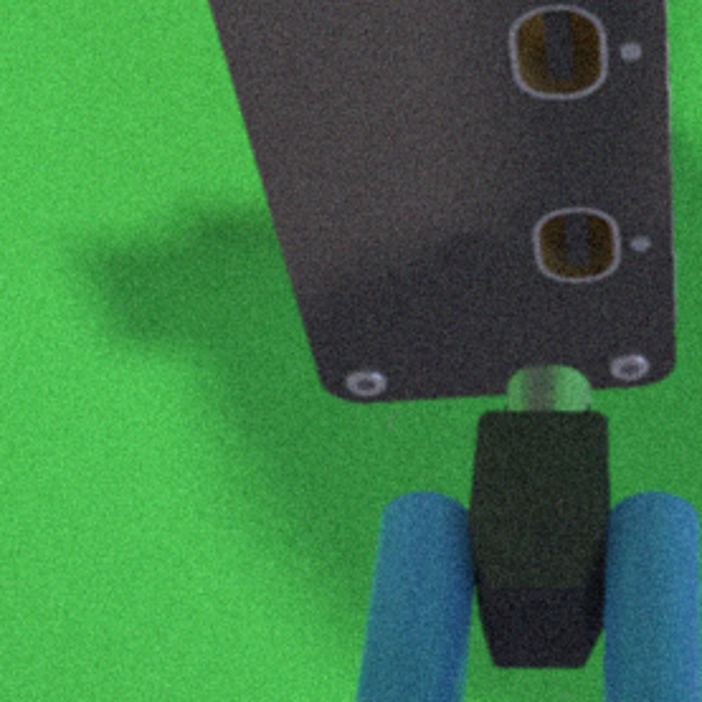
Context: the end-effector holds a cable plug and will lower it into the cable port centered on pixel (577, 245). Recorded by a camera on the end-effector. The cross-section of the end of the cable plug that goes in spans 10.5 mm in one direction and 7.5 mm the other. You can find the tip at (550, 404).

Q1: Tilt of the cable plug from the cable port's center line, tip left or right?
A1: Right

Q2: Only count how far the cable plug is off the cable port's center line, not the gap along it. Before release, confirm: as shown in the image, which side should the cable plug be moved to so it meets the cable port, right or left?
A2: Right

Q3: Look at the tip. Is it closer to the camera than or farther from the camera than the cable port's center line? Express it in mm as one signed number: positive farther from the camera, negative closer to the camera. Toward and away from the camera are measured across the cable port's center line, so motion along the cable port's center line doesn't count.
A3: -12

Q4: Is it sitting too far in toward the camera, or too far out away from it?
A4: Too far in toward the camera

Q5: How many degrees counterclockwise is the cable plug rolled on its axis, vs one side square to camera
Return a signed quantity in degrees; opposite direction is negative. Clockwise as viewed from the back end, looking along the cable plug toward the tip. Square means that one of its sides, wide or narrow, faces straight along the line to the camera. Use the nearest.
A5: 5

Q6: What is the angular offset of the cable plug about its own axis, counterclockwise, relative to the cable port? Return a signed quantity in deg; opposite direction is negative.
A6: -2

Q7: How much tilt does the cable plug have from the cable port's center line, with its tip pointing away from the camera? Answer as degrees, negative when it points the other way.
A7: 8

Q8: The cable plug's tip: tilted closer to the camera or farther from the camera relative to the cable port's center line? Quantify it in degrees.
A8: Farther, 8 deg

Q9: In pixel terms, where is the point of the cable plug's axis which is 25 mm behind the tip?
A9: (536, 625)

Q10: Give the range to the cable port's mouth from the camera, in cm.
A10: 19.3 cm

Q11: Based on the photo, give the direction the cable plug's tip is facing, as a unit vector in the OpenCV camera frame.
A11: [0.00, -0.69, 0.72]

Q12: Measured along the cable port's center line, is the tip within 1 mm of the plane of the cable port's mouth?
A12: No

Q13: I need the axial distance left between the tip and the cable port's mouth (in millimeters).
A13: 29 mm

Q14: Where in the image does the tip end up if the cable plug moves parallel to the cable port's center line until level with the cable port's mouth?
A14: (545, 169)

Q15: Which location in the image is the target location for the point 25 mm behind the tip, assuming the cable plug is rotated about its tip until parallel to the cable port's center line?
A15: (555, 649)
